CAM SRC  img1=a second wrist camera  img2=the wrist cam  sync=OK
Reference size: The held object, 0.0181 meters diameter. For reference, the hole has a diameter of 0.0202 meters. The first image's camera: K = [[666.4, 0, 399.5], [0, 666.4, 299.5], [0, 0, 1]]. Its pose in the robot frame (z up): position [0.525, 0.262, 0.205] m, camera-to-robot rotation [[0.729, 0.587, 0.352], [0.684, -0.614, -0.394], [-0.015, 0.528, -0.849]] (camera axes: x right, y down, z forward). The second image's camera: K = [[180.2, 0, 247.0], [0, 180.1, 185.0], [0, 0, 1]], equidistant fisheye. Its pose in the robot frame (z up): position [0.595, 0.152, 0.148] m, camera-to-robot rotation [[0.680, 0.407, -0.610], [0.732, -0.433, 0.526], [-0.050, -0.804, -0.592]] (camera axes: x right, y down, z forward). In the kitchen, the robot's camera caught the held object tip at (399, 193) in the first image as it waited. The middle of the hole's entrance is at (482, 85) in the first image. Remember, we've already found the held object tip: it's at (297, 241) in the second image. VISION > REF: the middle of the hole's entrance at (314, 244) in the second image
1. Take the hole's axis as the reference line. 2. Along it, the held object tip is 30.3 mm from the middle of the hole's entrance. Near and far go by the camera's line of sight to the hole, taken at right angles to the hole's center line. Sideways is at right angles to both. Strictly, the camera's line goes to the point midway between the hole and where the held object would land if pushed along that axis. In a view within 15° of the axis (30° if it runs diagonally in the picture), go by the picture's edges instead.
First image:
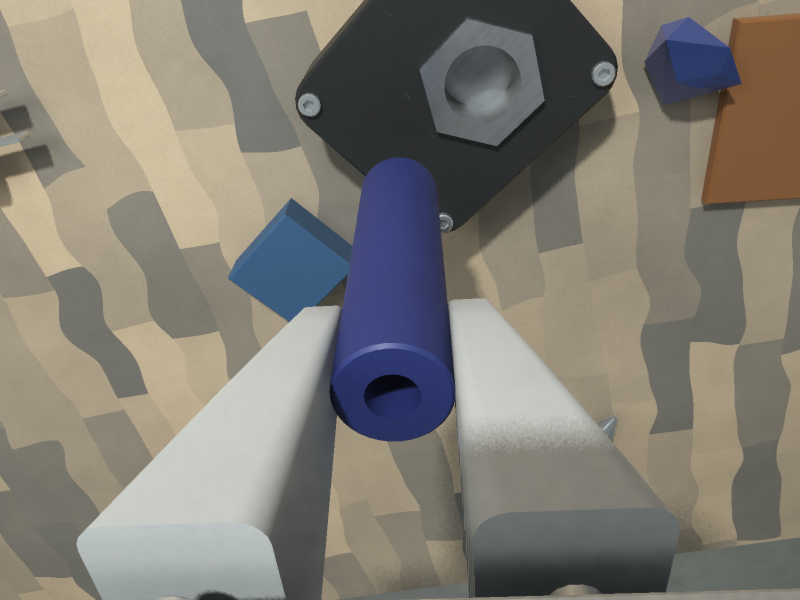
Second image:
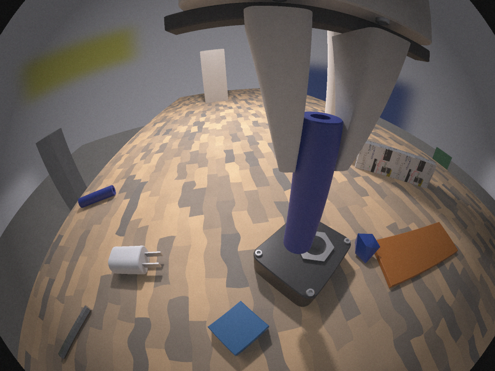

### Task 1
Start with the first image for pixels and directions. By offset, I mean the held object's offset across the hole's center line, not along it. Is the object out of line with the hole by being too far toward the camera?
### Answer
No
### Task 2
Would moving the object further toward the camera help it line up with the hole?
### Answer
Yes
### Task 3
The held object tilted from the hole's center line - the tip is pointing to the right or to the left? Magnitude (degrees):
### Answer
0°
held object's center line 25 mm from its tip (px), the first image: (397, 240)
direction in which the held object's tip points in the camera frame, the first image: [0.01, -0.52, 0.85]
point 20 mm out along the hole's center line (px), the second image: (320, 229)
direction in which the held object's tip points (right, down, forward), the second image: [0.05, 0.81, 0.59]
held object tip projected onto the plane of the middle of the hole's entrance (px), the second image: (291, 265)
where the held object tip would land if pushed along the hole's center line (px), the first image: (401, 151)
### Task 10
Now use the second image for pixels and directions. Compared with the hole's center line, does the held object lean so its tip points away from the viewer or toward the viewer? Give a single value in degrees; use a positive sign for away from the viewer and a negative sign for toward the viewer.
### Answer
-1
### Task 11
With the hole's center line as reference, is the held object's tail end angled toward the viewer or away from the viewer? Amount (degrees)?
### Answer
1° away
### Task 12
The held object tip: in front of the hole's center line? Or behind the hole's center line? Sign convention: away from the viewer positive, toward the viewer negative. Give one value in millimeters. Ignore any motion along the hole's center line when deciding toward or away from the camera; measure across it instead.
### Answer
-25
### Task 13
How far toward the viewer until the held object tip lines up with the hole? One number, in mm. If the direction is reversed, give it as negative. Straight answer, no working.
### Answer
-25
